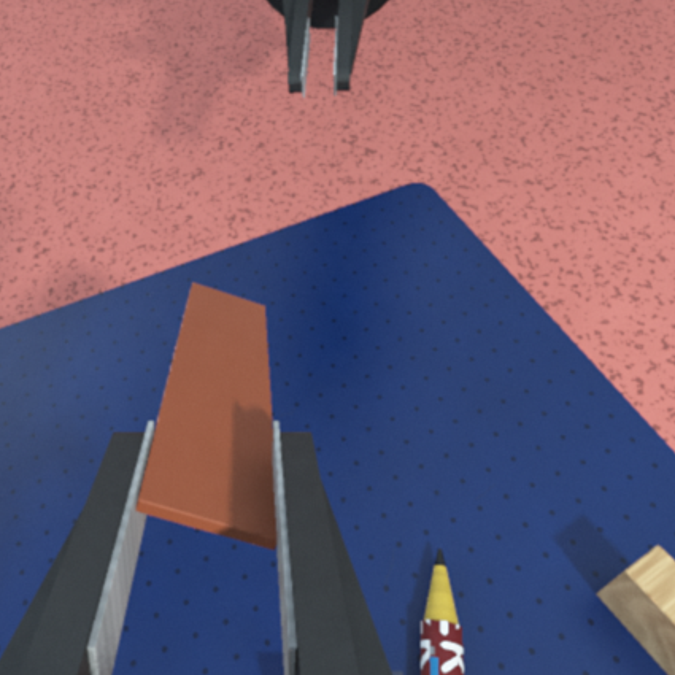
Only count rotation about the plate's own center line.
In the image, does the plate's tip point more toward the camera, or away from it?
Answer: away

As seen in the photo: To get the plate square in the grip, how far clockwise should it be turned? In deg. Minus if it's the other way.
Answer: -20
